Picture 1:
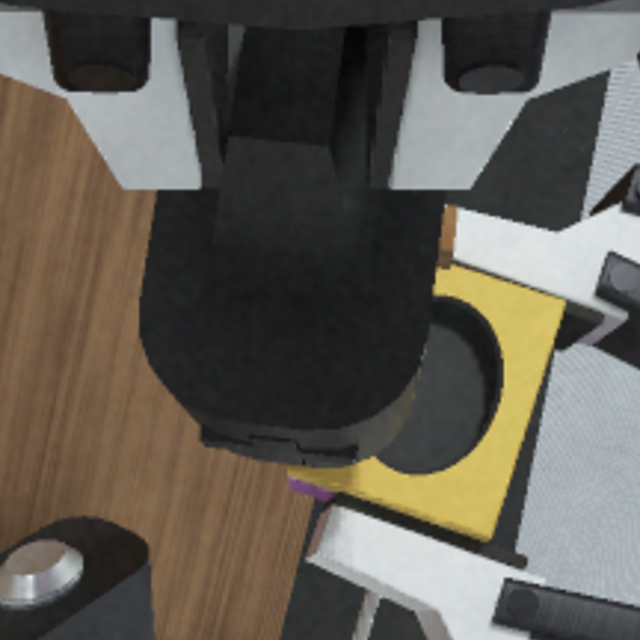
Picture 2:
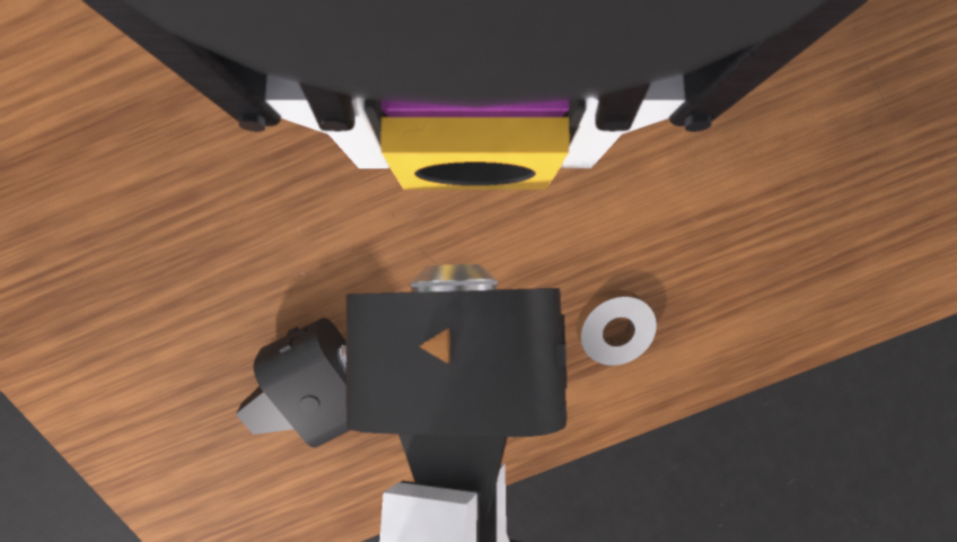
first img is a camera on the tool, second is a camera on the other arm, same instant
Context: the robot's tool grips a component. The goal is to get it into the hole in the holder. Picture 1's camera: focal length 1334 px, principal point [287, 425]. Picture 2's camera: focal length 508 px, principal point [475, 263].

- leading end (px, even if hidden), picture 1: [318, 270]
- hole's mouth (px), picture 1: [428, 384]
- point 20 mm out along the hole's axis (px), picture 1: [440, 352]
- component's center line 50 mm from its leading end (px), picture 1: [298, 126]
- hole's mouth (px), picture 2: [475, 174]
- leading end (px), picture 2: [453, 265]
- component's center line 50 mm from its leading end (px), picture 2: [458, 461]
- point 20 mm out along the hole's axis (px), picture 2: [475, 263]
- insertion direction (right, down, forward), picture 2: [0.00, -1.00, 0.08]
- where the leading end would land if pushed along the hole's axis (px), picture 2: [453, 192]
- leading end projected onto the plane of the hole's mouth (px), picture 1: [318, 308]
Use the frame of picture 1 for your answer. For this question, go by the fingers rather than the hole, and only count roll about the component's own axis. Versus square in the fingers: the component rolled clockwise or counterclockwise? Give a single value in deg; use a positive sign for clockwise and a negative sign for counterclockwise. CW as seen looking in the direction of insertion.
8
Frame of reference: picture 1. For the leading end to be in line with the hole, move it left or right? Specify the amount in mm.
right, 16 mm
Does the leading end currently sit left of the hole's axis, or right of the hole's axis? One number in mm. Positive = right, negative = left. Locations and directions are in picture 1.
-16
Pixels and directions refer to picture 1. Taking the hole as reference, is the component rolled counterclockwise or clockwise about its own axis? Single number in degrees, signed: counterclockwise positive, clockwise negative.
11
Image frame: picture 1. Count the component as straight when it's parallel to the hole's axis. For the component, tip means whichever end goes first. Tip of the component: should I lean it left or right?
Left.
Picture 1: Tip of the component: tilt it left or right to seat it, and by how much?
Left by 2°
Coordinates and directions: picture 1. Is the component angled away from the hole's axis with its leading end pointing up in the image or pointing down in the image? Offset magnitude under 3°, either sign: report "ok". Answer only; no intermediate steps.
ok
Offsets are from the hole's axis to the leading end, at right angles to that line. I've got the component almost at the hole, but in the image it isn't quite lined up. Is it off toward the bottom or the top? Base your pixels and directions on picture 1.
top
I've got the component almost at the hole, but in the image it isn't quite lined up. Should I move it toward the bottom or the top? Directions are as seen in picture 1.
bottom
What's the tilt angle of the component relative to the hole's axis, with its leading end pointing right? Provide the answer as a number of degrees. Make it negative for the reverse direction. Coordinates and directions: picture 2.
-2
